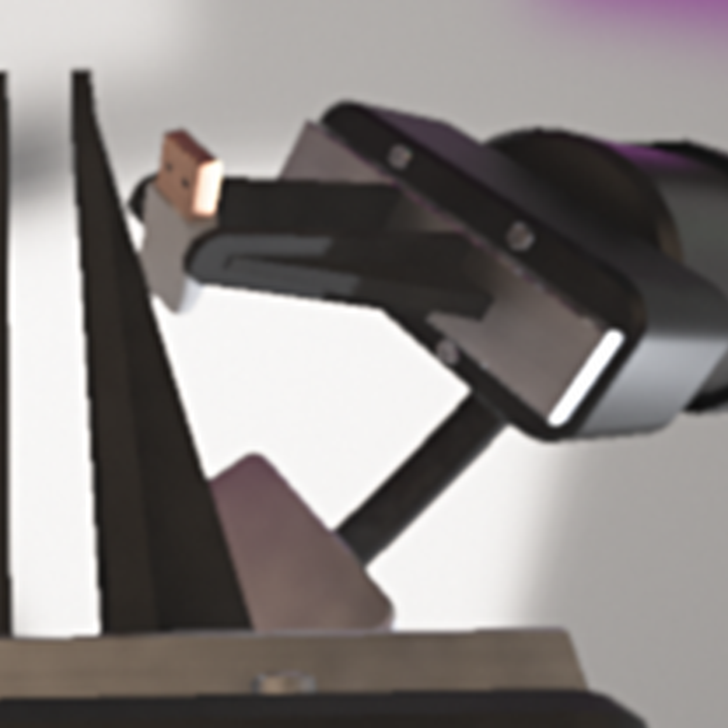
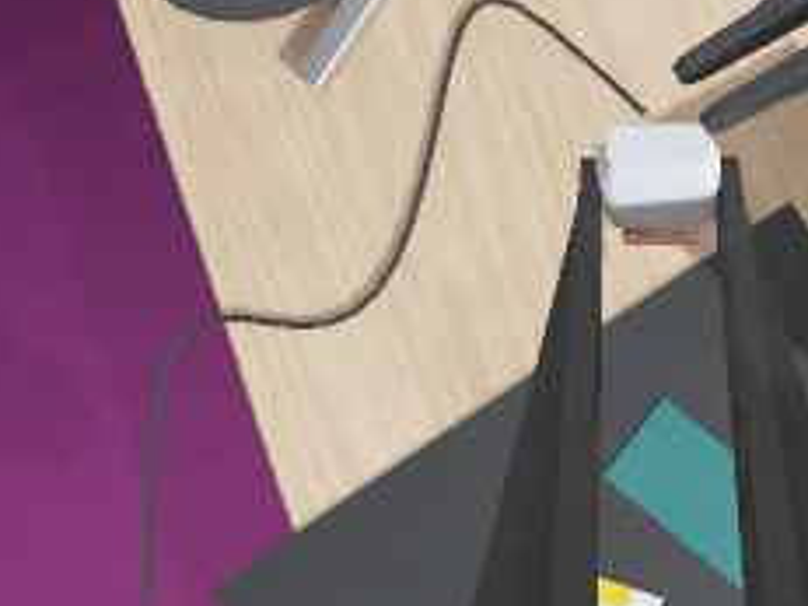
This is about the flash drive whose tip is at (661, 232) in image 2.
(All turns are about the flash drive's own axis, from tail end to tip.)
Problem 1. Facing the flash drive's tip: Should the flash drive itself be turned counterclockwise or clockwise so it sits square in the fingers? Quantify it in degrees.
0°
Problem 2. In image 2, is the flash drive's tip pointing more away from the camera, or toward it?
Away
